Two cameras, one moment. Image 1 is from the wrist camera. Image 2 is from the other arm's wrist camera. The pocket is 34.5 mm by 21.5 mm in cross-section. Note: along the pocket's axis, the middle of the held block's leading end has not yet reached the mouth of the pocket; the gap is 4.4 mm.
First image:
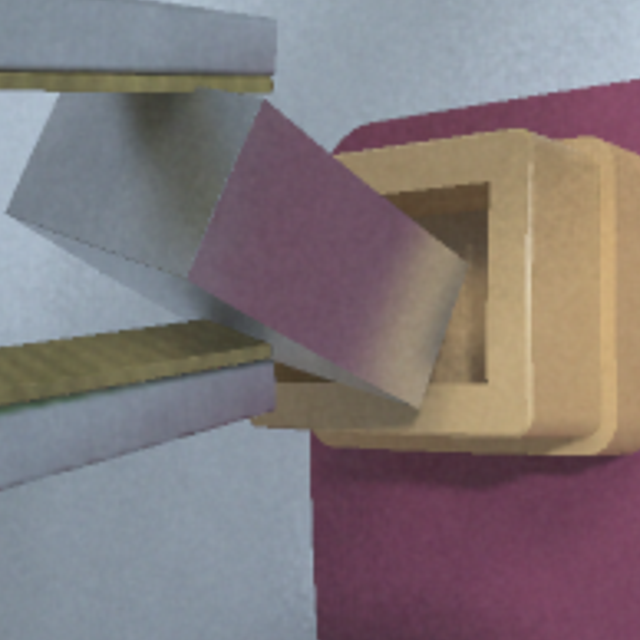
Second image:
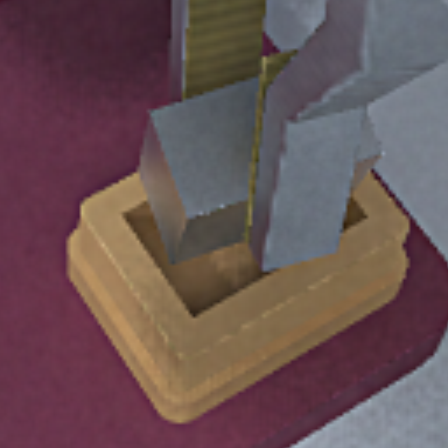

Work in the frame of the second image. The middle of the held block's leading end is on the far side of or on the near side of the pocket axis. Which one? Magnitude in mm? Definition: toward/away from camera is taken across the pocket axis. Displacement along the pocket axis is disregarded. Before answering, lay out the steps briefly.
The second image: leading end at x=239, y=189, pocket at x=245, y=215
The first image: leading end at x=342, y=307, pocket at x=371, y=288
Let g be the gap along the axis, d the offset away from the second image's camera, and s the offset to the right in the second image
s ≈ -1.7 mm
In the second image it looks 3.9 mm out along the axis: 0.48 g + 0.88 d + 0.01 s = 3.9
In the first image it looks 2.9 mm out along the axis: 0.7 g + 0.4 d + 0.59 s = 2.9
Solving: g = 4.4 mm, d = 2.0 mm
Final answer: 2.0 mm to the far side
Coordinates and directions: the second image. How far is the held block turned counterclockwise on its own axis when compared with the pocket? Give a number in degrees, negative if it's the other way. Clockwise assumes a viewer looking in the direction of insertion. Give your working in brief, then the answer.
Across its leading end, its midline runs from x=154, y=218 to x=323, y=161
Matched to the pocket, that would run from x=162, y=235 to x=314, y=144
So it's rolled about 12° clockwise
Final answer: -12
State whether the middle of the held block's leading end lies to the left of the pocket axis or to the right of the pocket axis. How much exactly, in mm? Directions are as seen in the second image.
1.7 mm left
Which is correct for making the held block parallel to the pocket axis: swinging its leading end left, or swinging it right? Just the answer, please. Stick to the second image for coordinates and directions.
right
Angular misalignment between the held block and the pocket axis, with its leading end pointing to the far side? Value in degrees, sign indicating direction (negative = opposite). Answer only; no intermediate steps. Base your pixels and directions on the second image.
16
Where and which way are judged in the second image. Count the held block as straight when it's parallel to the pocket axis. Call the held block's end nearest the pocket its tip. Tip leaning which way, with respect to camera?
Away from the camera.
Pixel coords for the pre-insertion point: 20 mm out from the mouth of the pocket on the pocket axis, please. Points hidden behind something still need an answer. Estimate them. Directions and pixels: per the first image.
x=239, y=263
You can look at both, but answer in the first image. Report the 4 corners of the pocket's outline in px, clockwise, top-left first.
x=278, y=206, x=489, y=181, x=487, y=383, x=271, y=382
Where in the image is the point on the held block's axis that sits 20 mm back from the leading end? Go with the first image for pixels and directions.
x=230, y=234
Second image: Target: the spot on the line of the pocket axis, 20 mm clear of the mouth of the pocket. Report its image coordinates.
x=256, y=153
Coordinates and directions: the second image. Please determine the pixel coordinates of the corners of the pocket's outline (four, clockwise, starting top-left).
x=121, y=214, x=293, y=120, x=368, y=217, x=193, y=318
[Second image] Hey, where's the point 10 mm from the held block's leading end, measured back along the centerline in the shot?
x=246, y=175
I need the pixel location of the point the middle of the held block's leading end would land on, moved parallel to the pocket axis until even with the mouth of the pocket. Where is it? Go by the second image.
x=237, y=202
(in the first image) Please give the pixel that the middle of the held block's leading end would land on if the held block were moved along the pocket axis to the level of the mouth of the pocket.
x=369, y=311
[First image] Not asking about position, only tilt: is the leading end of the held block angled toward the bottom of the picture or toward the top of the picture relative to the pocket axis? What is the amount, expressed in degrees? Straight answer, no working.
15 degrees down
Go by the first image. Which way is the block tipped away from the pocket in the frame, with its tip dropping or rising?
dropping
